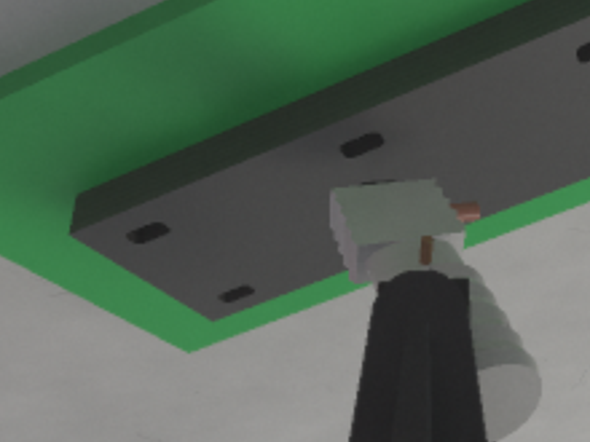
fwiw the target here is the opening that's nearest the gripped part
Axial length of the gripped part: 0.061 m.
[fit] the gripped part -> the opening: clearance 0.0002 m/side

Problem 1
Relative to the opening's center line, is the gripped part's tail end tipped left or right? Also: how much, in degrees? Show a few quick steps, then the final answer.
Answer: Tip at (376, 190)
50 mm back along its center line: (459, 351)
If it were straight, that would be at (418, 415)
The difference has a component of 49.1 px right
At about 6.0 px/mm, that's 49.1 / 6.0 = 8.2 mm
Its tail end leans asin(8.2 / 50) = 9° that way, so its tip points left
Answer: right, 9 degrees
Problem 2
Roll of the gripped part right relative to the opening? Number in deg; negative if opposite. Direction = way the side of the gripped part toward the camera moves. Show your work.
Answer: Across its tip, its midline runs from (356, 192) to (396, 188)
Matched to the opening, that would run from (359, 201) to (394, 179)
So it's rolled about 32° right
Answer: 32
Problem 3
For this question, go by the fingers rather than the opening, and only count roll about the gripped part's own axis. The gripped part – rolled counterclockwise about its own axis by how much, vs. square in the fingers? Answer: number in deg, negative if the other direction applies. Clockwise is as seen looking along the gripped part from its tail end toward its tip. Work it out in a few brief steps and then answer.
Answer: Across its tip, its midline runs from (356, 192) to (396, 188)
Square in the fingers, that would run from (358, 199) to (395, 181)
So it's rolled about 24° clockwise
Answer: -24
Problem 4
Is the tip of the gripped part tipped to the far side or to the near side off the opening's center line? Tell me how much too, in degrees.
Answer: far side, 18 degrees
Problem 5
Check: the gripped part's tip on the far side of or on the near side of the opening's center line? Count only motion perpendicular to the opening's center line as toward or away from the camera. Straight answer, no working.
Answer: far side
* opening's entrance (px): (362, 145)
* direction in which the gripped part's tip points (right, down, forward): [-0.34, -0.45, 0.83]
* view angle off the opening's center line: 48 degrees
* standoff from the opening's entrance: 10.4 mm
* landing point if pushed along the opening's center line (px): (370, 155)
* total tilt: 21 degrees
